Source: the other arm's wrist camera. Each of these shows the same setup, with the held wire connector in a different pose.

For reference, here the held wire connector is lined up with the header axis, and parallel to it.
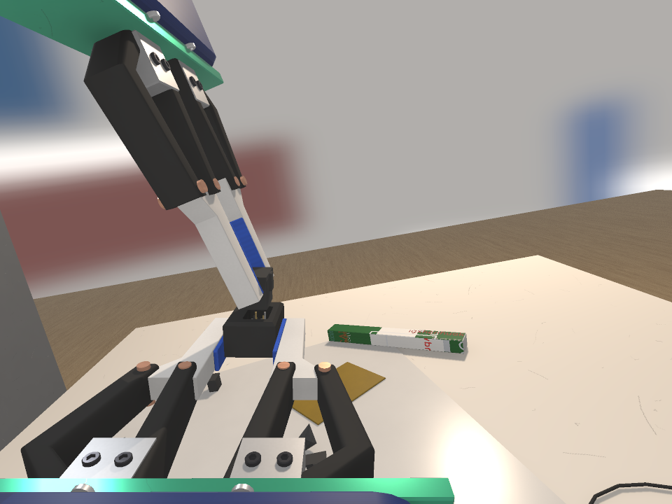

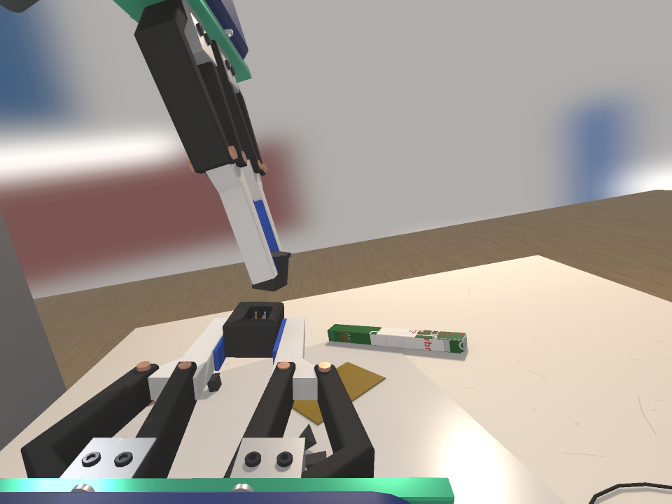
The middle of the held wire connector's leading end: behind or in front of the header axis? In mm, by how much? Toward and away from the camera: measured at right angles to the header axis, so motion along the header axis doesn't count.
In front, 1.2 mm
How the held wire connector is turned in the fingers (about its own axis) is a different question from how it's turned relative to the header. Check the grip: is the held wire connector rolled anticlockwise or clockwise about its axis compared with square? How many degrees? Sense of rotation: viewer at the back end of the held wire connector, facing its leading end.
Clockwise, 14°

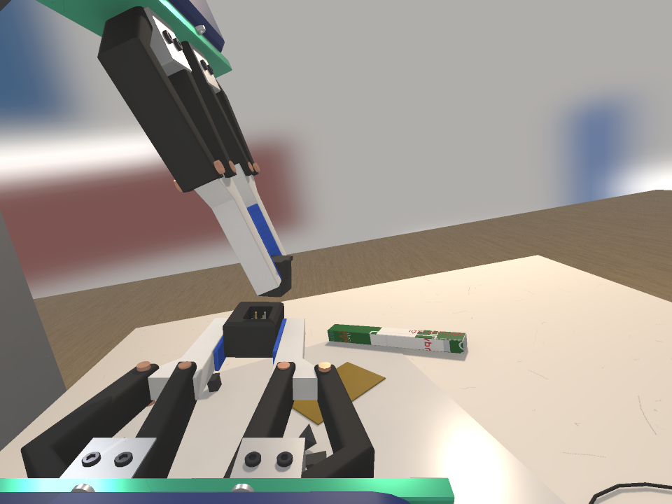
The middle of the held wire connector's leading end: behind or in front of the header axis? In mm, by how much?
In front, 4.6 mm
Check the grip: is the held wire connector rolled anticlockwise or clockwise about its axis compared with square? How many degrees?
Clockwise, 11°

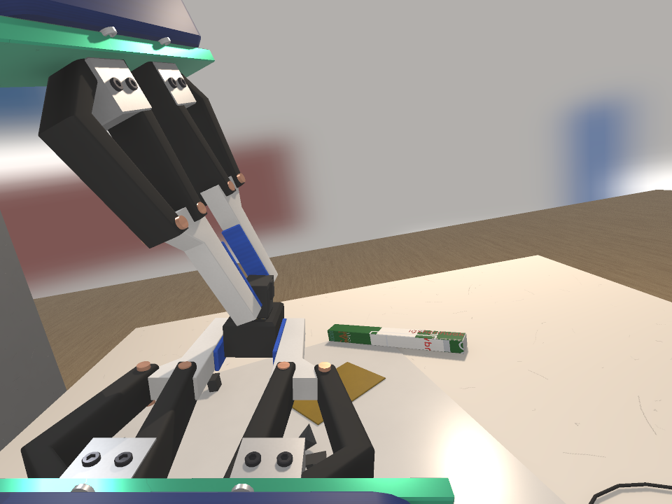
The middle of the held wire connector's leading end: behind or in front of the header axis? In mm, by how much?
In front, 0.1 mm
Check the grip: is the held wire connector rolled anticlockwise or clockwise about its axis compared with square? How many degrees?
Anticlockwise, 5°

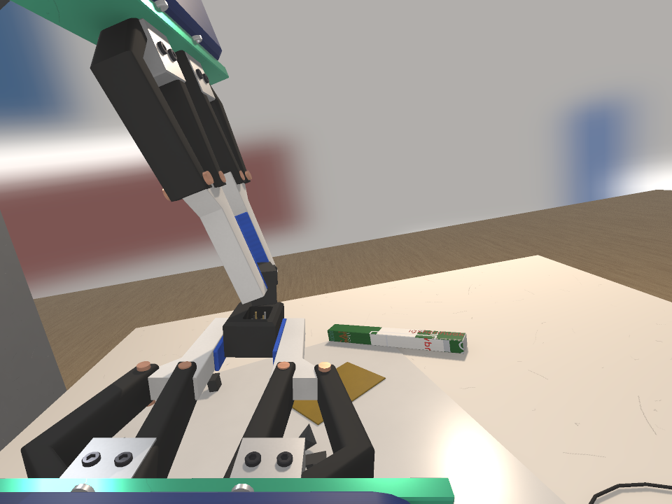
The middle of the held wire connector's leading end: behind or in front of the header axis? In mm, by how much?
In front, 1.5 mm
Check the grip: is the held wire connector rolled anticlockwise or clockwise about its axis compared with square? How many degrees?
Anticlockwise, 19°

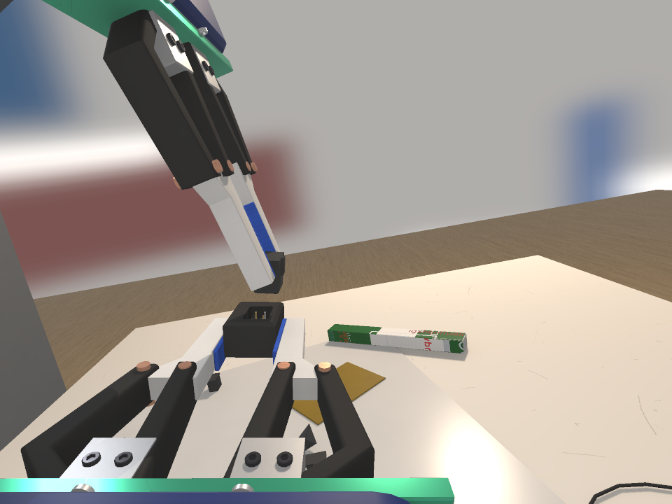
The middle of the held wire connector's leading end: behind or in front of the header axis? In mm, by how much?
Behind, 1.9 mm
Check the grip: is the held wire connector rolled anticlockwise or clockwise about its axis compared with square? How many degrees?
0°

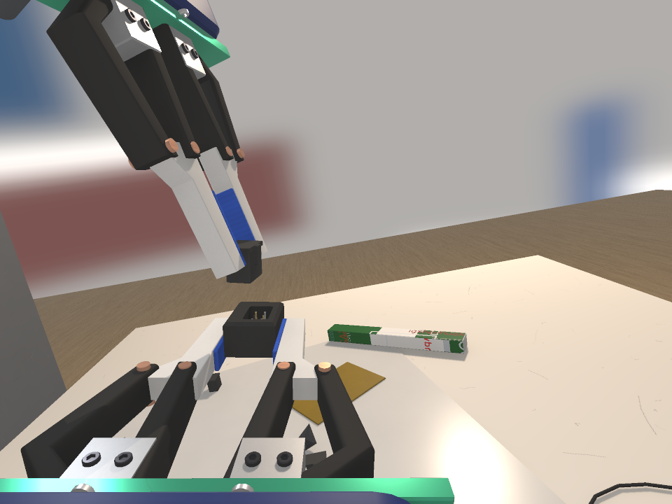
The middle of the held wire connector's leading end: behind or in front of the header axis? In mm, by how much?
In front, 1.9 mm
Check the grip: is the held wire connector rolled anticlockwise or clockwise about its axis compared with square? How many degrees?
0°

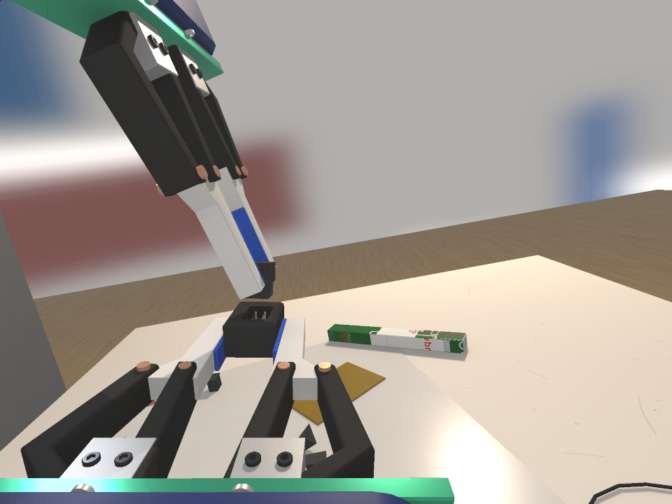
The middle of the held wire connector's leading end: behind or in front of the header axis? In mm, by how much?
In front, 4.1 mm
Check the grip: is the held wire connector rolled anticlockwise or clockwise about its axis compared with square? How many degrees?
Anticlockwise, 3°
